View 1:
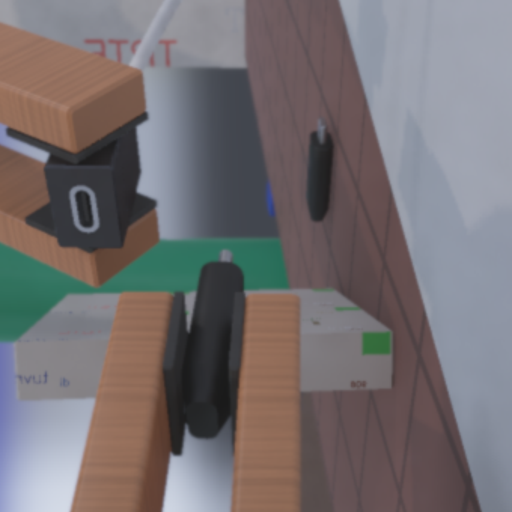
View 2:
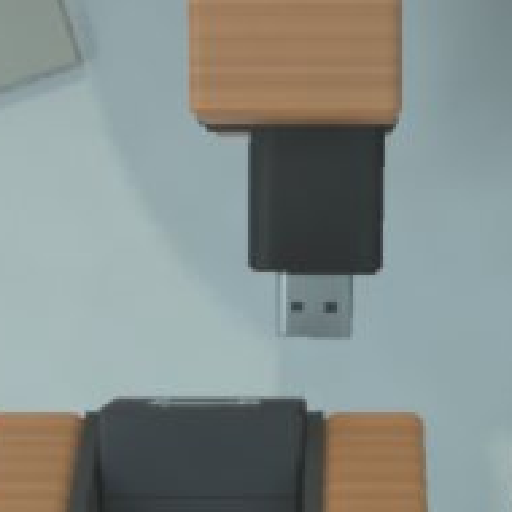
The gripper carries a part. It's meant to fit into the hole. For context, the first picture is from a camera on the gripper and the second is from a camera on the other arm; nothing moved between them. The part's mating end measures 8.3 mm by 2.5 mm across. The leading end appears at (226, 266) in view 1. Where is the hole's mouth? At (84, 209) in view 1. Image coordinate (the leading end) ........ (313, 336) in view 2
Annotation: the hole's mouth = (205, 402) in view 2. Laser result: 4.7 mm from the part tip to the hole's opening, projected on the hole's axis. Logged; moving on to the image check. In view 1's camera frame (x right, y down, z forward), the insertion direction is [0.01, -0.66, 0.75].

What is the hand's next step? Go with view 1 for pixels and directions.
Move the part 28.5 mm left and 2.7 mm toward the camera. Then push it straight in.
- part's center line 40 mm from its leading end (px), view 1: (202, 421)
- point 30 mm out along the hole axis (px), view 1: (52, 310)
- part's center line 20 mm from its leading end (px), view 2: (317, 148)
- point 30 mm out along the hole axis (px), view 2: (200, 71)
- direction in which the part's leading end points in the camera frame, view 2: [-0.02, 0.98, 0.19]
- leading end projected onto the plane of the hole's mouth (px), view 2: (313, 380)
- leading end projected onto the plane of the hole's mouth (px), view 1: (228, 251)
